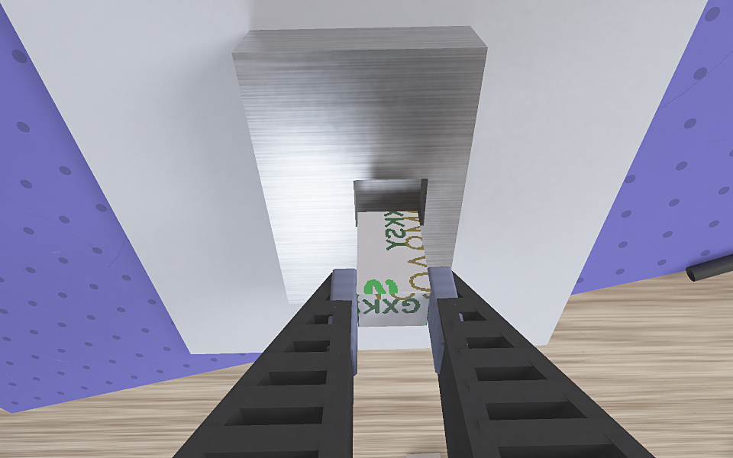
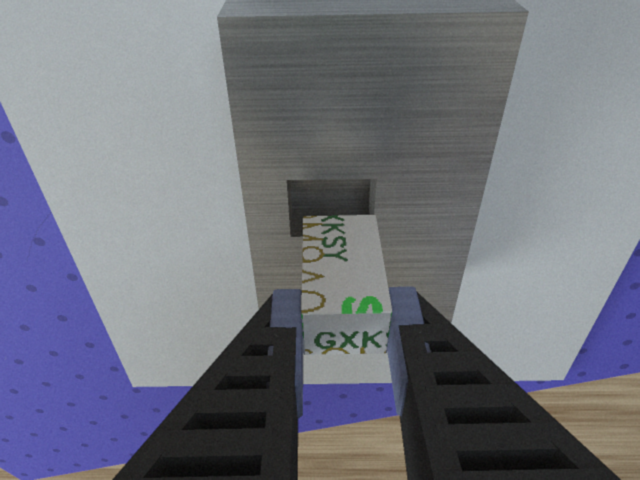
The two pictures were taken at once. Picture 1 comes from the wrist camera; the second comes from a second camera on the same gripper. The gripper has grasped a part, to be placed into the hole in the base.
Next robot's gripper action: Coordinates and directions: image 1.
It's lined up and straight, so push it straight in.
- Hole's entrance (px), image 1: [390, 204]
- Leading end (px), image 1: [387, 228]
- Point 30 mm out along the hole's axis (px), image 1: [398, 288]
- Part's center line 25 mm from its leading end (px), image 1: [392, 307]
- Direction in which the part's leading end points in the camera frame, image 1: [-0.01, -0.64, 0.77]
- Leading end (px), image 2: [339, 235]
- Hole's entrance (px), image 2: [331, 209]
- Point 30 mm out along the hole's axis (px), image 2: [336, 310]
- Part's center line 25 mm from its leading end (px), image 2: [345, 330]
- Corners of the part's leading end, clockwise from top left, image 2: [303, 215], [375, 214], [372, 254], [305, 256]
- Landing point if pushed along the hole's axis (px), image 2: [337, 208]
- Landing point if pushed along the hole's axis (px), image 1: [385, 204]
